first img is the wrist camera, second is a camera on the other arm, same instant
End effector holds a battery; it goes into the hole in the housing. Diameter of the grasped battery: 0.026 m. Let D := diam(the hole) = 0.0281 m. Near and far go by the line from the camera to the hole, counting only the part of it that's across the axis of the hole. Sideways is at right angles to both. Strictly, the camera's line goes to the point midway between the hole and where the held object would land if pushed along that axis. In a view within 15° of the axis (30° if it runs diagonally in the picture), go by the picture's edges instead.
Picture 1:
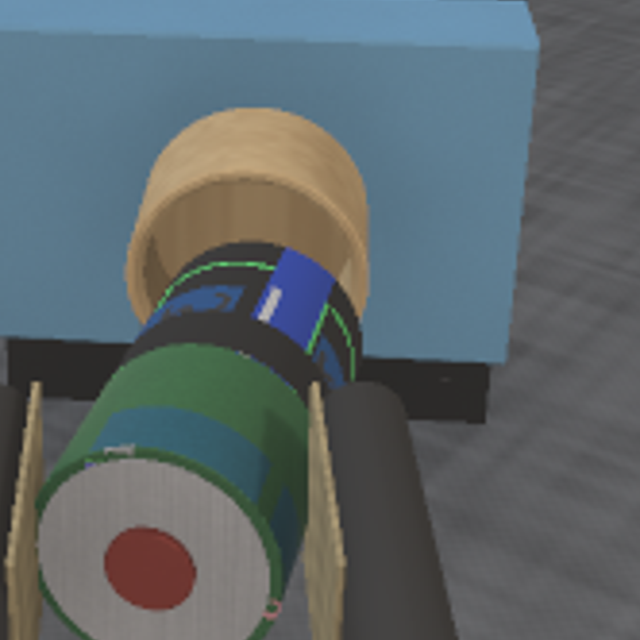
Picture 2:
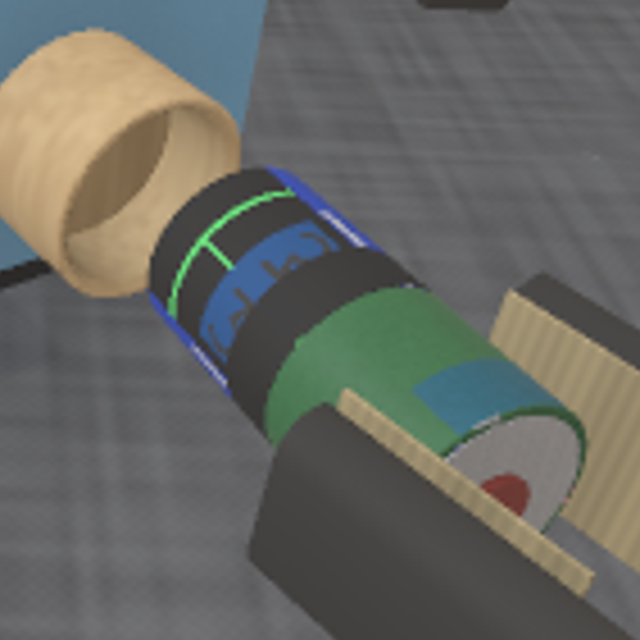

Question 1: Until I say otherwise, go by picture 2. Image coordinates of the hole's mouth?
(152, 202)
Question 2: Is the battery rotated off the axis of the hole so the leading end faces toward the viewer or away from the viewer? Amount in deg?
8.3° away
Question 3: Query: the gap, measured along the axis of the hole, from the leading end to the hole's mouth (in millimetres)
13.8
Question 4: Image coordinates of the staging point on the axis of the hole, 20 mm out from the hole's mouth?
(247, 280)
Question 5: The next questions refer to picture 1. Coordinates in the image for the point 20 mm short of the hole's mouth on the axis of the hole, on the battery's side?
(235, 357)
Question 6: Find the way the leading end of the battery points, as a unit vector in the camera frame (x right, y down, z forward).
[0.26, -0.36, 0.90]
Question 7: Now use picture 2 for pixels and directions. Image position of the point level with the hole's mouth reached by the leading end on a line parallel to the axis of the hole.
(167, 198)
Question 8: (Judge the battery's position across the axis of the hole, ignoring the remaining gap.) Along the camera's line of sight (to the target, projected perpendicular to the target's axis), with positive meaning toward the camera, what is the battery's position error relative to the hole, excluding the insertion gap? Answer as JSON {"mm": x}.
{"mm": -2.0}
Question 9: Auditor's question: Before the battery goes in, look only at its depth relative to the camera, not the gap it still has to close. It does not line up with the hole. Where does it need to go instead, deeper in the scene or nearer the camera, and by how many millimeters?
Nearer the camera, 2.0 mm
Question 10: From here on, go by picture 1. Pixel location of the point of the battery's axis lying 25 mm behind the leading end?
(212, 435)
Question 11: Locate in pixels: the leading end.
(260, 334)
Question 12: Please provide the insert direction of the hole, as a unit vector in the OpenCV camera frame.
[0.10, -0.42, 0.90]
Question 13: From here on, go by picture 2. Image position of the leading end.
(231, 250)
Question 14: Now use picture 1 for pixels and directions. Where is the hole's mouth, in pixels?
(246, 280)
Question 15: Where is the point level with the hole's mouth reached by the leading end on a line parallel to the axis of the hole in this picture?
(265, 283)
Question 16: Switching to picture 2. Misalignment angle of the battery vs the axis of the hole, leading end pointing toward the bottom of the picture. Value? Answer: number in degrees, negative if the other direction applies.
-4.5
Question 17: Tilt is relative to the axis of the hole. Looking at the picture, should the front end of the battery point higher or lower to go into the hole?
lower
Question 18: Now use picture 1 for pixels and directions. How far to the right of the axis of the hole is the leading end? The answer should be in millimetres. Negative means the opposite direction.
2.7
